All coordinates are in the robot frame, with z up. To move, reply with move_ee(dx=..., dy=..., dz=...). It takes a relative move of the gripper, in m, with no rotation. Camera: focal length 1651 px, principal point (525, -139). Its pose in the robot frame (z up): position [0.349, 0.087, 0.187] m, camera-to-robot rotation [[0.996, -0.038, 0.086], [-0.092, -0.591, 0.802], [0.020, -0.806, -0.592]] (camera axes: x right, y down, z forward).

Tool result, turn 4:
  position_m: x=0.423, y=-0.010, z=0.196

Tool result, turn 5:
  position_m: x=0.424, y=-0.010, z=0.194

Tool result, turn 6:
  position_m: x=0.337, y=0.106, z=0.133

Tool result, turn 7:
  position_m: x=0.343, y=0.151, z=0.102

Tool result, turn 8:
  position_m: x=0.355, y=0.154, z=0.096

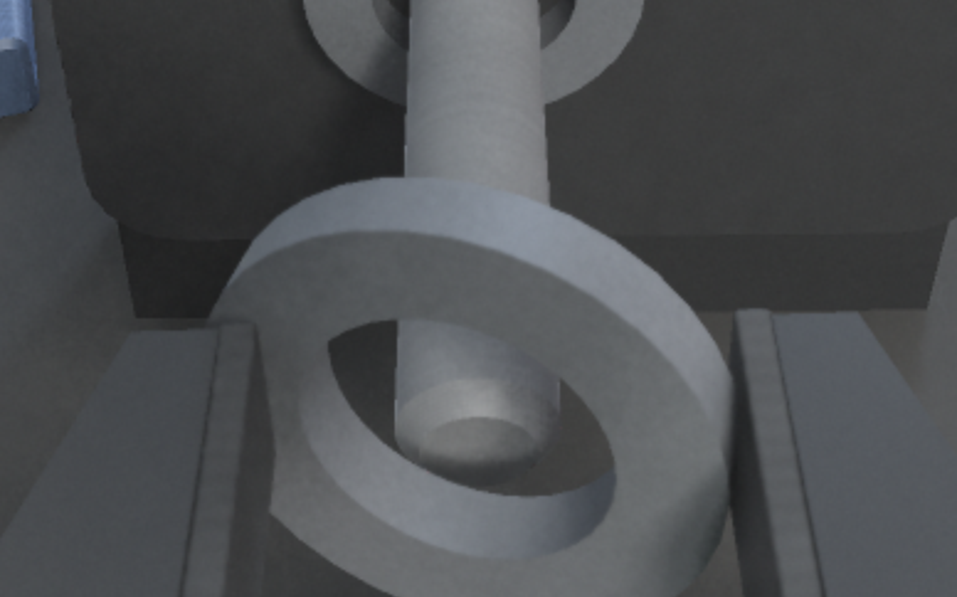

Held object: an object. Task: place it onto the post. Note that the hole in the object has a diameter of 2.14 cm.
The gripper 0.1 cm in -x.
move_ee(dx=-0.001, dy=0.000, dz=0.000)
